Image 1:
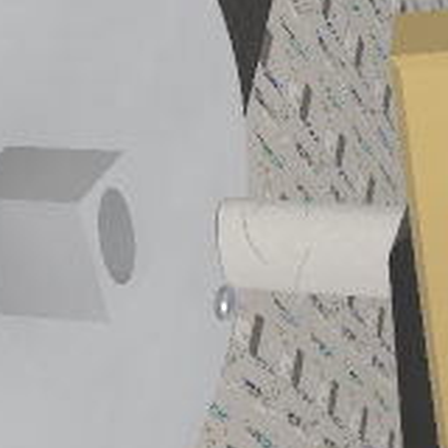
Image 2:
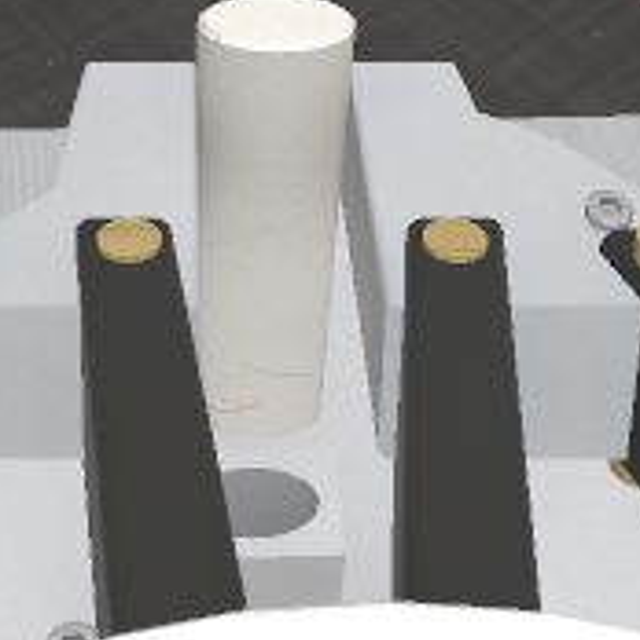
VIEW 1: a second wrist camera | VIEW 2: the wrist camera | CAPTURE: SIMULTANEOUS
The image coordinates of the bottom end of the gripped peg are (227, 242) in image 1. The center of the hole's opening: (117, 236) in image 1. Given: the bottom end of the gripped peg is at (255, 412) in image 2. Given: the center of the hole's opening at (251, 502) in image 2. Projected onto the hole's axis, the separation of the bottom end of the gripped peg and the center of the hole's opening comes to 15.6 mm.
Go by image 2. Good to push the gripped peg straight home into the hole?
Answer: Not yet. Roll the gripped peg 2° anticlockwise, as seen from its tail end. Then push it straight in.
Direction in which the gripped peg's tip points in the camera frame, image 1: [-0.97, -0.01, 0.26]
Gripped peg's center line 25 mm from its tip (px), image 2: (264, 249)
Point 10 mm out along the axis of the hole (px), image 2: (254, 447)
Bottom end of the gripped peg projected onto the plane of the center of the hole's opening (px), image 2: (251, 500)
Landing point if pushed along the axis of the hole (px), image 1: (118, 235)
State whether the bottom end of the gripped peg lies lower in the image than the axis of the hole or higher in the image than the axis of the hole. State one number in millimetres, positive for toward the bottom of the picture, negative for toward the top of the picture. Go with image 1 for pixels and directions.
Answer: 0
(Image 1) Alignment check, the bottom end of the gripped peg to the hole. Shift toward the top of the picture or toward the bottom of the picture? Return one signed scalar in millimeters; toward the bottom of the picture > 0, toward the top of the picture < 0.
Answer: 0
